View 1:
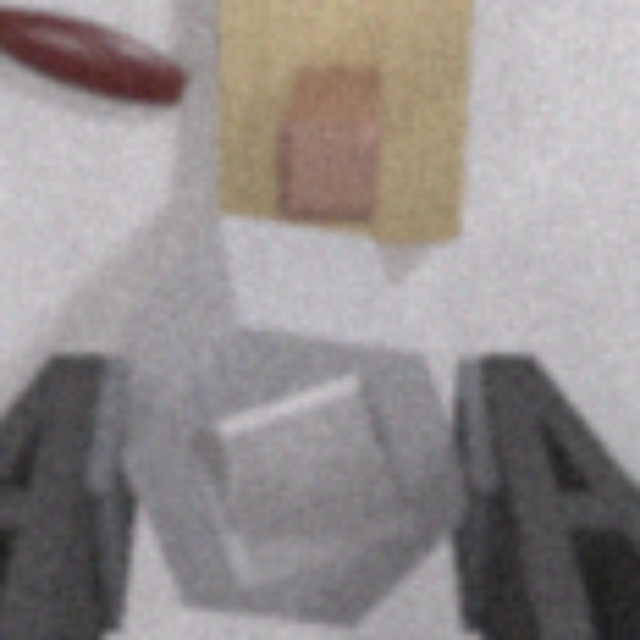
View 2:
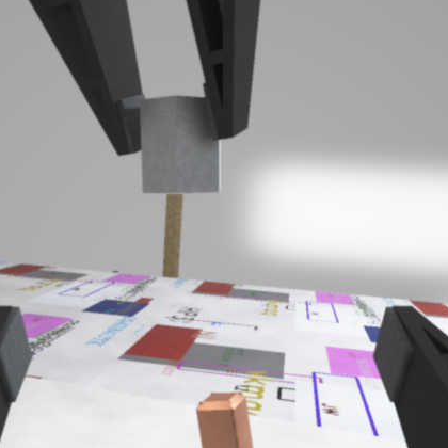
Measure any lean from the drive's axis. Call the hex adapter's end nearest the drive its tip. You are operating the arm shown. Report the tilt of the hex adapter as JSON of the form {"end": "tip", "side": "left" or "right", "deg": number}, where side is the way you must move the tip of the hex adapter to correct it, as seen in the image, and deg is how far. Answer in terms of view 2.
{"end": "tip", "side": "right", "deg": 8}
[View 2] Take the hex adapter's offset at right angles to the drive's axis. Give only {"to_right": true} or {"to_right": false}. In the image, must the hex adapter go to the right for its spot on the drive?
{"to_right": true}
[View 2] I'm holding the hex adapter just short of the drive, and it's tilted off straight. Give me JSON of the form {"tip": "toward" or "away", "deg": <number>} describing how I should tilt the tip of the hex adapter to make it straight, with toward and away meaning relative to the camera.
{"tip": "toward", "deg": 7}
